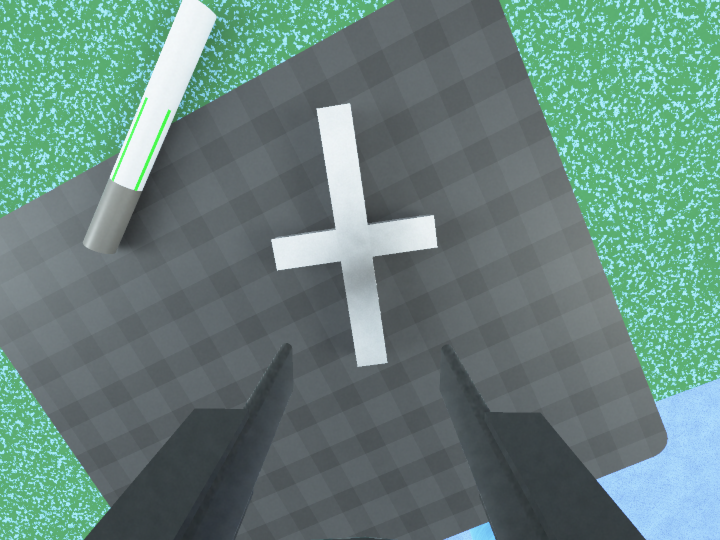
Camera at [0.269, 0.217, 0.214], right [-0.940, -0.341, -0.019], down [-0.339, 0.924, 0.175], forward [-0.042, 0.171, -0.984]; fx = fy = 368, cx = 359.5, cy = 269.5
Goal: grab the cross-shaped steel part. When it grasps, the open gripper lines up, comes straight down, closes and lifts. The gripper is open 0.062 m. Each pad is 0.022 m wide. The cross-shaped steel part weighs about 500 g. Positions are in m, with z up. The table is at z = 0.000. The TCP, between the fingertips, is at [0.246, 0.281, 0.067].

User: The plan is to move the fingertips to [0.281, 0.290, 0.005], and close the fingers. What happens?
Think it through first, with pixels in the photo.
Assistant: Open fingertips: [253, 315] and [358, 315]
Their height above the table: 0.005 m
Way in: a finger hits the cross-shaped steel part at [361, 339].
Answer: A finger hits the cross-shaped steel part on the way in.
